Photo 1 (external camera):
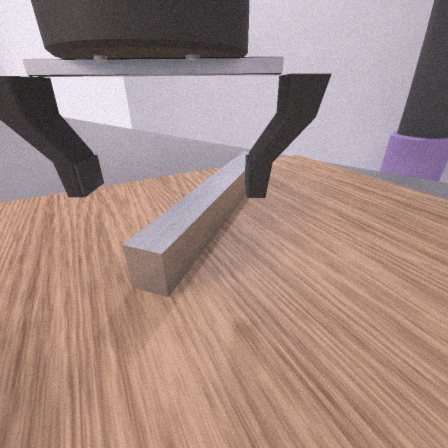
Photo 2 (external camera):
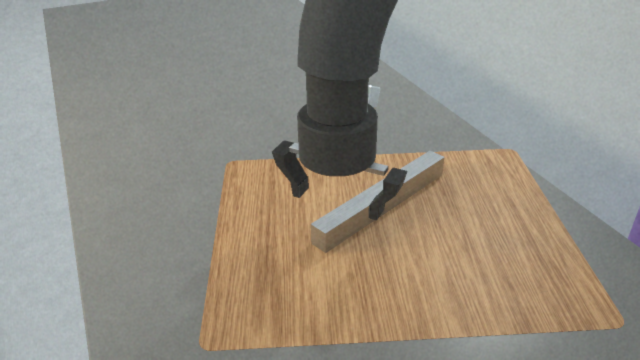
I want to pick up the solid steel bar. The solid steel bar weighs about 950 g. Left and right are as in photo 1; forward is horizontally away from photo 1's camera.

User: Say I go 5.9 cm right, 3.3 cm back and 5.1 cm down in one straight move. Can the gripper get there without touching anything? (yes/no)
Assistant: no
